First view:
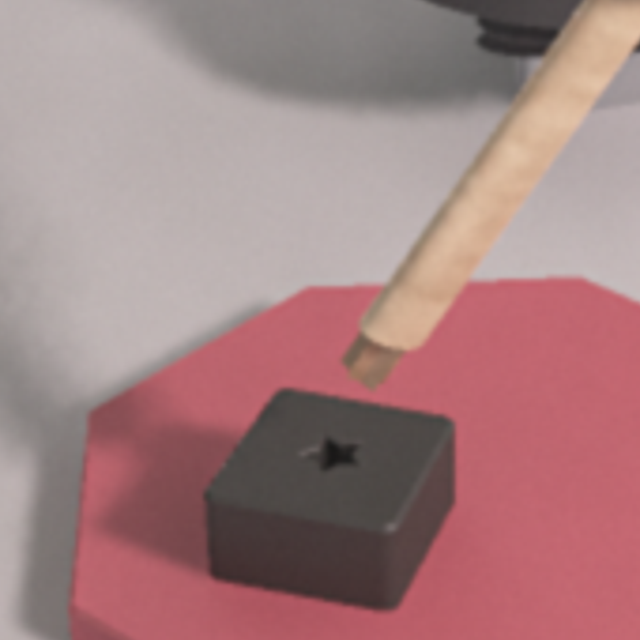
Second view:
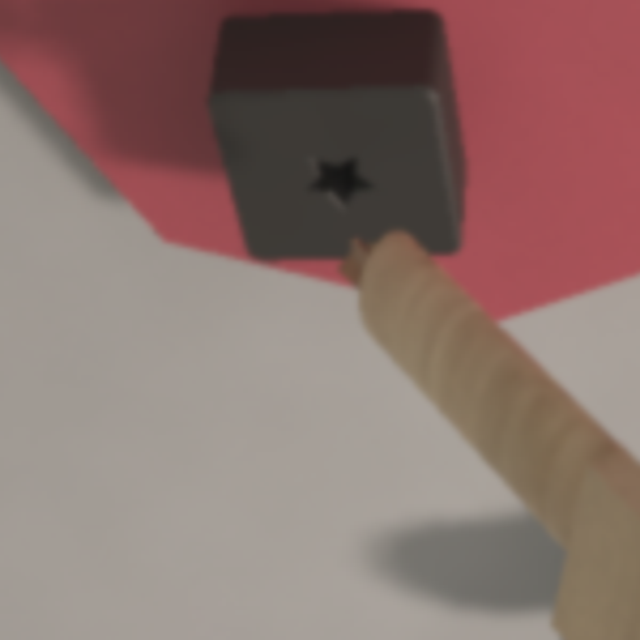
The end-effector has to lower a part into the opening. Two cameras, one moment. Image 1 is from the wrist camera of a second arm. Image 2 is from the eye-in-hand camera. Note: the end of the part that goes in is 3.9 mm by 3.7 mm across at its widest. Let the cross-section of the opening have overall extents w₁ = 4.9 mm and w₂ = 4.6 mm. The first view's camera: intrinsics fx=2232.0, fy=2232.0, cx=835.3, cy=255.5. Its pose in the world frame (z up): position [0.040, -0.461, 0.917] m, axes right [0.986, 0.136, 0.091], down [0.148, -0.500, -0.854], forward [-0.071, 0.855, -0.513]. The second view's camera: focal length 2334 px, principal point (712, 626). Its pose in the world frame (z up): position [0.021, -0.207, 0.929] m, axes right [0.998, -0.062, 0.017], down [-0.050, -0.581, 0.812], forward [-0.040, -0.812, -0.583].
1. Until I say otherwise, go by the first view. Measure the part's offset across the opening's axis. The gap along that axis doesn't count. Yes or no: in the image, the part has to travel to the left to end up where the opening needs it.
Yes
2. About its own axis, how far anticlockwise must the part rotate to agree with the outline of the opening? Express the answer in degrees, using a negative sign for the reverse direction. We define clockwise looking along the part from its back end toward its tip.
21.9
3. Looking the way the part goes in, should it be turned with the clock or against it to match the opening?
Against it
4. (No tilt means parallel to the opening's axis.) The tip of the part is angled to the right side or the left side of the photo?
It is angled to the left side.
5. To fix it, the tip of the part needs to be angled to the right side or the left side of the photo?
It needs to be angled to the right side.
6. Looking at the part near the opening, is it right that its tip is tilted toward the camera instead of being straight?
Yes
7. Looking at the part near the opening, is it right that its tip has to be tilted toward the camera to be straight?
No
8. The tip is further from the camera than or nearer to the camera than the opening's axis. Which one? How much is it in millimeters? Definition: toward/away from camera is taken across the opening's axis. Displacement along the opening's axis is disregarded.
0.7 mm nearer
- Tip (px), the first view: (360, 376)
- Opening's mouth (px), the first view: (333, 453)
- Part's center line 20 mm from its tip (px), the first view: (501, 177)
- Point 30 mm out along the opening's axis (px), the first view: (323, 123)
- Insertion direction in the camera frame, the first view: [-0.09, 0.85, 0.51]
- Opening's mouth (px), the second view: (338, 181)
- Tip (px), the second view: (364, 259)
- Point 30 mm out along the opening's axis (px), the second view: (302, 516)
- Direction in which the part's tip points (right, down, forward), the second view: [-0.48, -0.50, 0.72]
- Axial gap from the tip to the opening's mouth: 7.9 mm
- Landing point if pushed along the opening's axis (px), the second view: (371, 178)
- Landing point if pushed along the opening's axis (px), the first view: (362, 457)
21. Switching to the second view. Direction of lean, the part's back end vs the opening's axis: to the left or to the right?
Right
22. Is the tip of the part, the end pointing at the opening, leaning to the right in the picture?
No
